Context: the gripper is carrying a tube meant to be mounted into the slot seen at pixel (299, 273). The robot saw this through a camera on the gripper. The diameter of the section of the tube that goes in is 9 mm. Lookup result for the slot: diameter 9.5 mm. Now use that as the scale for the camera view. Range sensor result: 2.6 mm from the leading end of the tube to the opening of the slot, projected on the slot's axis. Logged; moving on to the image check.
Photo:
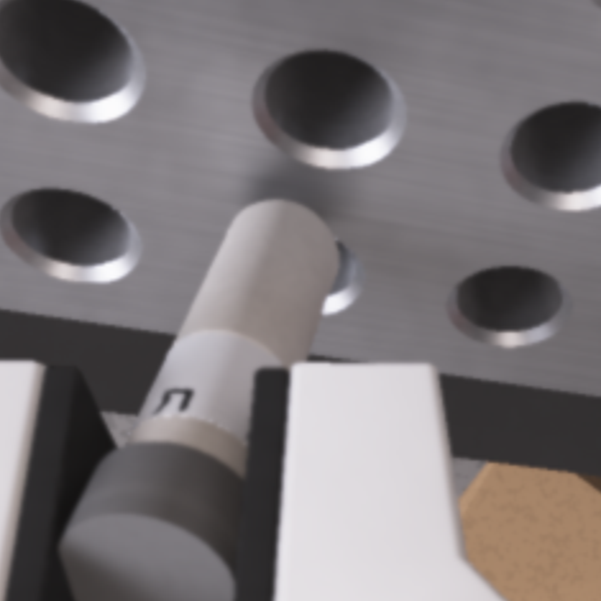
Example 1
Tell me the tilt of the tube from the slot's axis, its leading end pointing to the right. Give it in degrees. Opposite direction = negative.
9.7

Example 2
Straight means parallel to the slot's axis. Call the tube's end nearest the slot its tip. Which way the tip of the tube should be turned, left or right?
It should be turned to the left.

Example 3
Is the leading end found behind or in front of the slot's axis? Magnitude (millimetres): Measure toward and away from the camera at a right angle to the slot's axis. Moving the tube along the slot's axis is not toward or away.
6.4 mm in front

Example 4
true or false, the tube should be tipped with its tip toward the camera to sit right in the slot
true
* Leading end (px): [286, 245]
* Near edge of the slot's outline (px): [302, 236]
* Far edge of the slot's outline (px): [296, 308]
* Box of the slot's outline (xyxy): [242, 236, 354, 308]
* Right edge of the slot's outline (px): [354, 280]
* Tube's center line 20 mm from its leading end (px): [224, 394]
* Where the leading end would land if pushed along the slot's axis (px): [288, 220]
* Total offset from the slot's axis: 6.5 mm
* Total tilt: 19.9°
